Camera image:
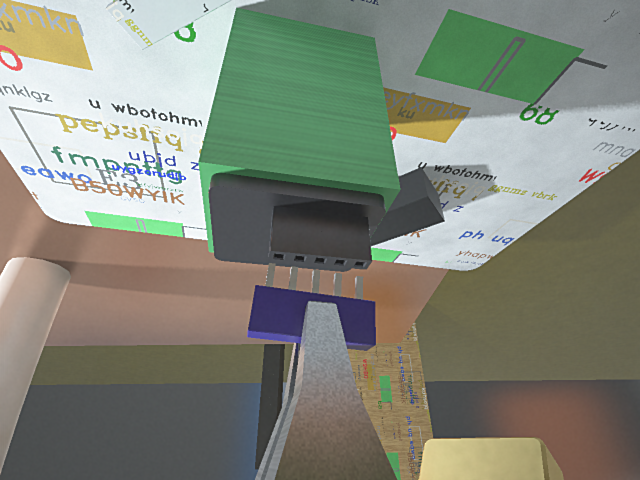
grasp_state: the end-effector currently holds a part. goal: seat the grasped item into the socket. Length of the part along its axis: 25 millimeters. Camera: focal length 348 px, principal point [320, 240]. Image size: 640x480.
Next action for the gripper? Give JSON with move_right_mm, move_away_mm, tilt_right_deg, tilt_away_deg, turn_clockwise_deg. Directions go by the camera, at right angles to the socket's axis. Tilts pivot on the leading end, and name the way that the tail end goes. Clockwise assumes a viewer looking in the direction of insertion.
{"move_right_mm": 1.6, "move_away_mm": 6.2, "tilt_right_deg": 4, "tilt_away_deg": -2, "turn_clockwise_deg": 0}
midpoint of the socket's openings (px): [320, 260]
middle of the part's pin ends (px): [316, 271]
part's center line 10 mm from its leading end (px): [314, 297]
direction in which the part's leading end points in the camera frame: [0.06, -0.87, 0.50]
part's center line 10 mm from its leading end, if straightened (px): [316, 297]
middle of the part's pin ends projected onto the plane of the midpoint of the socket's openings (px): [316, 252]
